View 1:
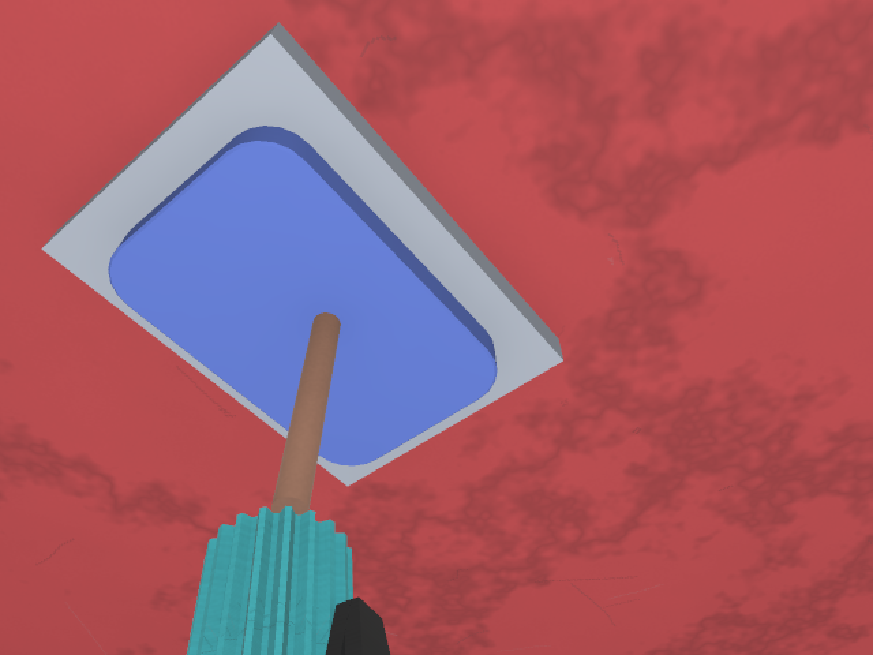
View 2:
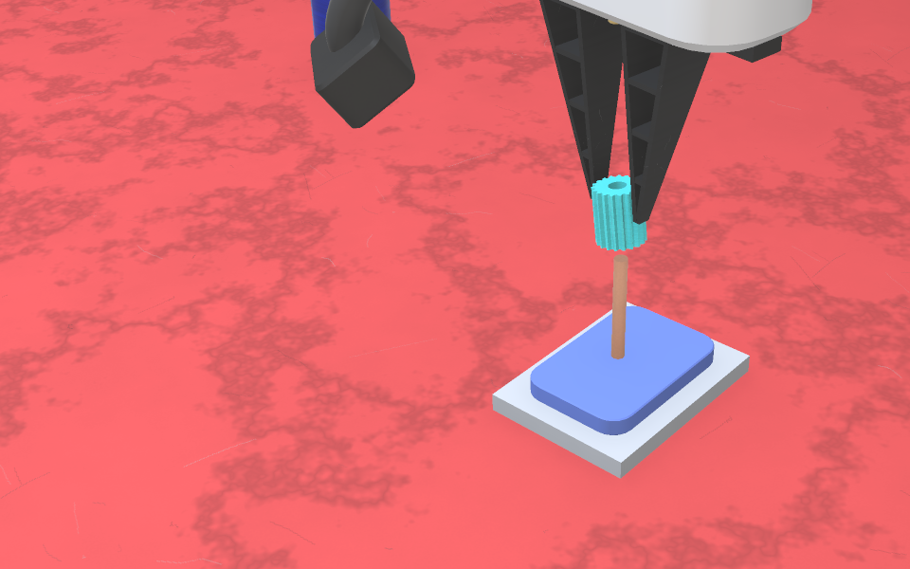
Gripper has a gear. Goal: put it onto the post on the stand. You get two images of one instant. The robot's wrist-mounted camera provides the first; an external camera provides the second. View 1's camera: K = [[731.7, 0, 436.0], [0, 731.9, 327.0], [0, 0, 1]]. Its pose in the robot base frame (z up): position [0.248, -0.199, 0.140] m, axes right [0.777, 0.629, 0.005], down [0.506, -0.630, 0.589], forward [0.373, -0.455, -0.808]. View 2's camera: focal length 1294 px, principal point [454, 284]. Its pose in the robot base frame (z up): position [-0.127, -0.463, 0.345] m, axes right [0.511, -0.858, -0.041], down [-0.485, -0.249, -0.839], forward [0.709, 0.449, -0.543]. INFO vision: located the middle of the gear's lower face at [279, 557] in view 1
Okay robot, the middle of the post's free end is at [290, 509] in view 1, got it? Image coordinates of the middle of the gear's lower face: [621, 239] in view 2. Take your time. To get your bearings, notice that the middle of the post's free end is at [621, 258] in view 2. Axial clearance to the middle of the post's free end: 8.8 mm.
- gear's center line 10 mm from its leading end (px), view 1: [275, 617]
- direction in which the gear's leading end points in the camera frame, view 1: [-0.12, -0.53, 0.84]
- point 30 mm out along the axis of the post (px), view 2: [623, 193]
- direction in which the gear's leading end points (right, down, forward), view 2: [0.13, 0.88, 0.45]
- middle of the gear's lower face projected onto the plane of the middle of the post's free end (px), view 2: [620, 258]
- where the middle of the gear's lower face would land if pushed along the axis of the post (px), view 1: [289, 509]

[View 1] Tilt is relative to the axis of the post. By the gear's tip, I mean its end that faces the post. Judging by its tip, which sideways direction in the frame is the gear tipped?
Left

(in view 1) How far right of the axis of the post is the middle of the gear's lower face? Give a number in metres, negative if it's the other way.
0.000

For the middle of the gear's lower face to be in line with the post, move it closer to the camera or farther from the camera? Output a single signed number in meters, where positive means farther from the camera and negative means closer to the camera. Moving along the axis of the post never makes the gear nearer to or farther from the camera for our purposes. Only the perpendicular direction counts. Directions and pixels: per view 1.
0.000

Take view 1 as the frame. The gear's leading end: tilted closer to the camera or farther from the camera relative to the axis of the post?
farther
